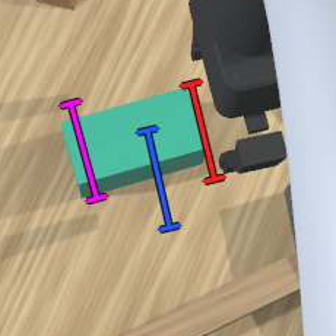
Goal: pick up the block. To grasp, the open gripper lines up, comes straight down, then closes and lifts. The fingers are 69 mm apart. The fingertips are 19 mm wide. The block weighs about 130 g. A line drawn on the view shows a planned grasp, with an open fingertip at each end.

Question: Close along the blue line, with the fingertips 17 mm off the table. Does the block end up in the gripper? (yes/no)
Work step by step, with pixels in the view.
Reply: Open fingertips: [147, 130] and [169, 227]
Way in: a finger hits the block at [161, 109].
Answer: no
